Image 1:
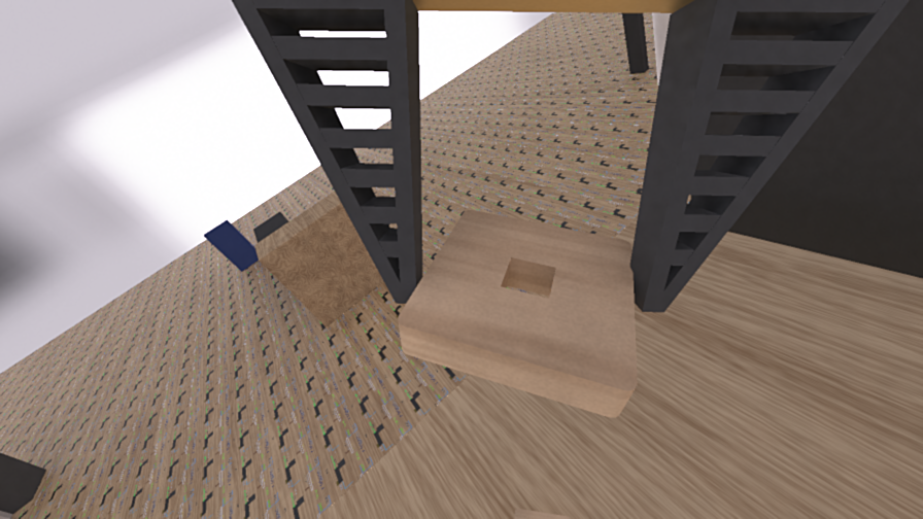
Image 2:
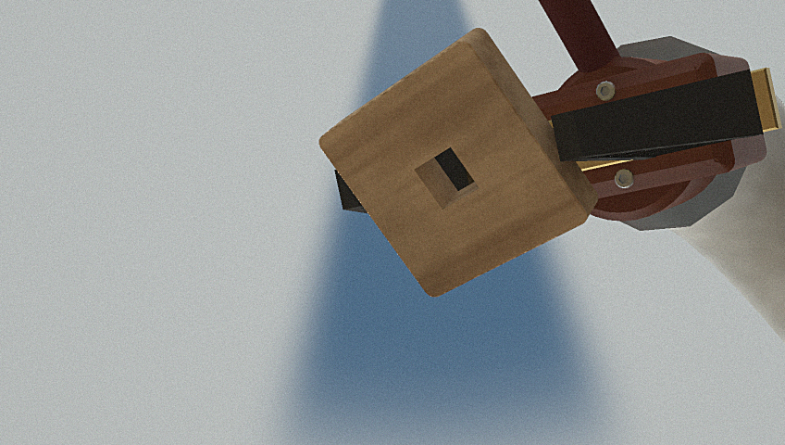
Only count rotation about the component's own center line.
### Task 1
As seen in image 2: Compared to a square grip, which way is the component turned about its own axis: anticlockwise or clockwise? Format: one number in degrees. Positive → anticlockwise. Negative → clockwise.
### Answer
16
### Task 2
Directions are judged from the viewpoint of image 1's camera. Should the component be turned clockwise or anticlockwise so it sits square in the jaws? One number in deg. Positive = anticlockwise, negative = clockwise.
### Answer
16
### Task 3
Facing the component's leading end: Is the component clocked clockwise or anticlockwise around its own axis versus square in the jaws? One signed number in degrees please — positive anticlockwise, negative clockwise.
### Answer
16
